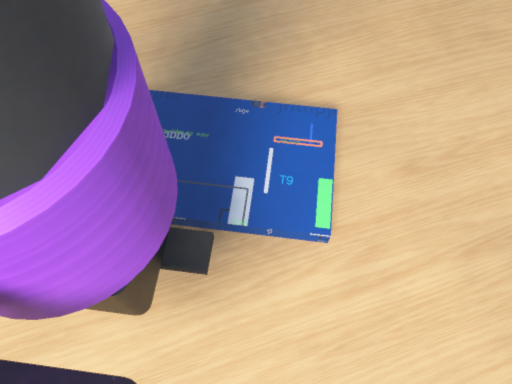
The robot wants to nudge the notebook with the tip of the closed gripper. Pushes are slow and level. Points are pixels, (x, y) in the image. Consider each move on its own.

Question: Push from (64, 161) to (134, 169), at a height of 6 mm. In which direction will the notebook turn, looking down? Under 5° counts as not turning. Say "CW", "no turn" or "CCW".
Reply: no turn

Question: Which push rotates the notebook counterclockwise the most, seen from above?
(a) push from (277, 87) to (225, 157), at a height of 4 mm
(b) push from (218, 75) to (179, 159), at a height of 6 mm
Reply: (b)

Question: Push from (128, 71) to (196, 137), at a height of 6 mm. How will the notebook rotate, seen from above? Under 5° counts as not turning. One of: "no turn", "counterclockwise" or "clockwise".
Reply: counterclockwise

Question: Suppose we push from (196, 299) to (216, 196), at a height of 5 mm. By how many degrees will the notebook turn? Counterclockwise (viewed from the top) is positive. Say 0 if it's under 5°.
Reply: 0

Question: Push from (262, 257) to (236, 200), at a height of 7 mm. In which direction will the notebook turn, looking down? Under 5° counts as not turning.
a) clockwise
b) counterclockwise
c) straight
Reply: c

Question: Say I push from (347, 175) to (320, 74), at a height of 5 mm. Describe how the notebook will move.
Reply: It slides, and turns counterclockwise by about 10° (seen from above).
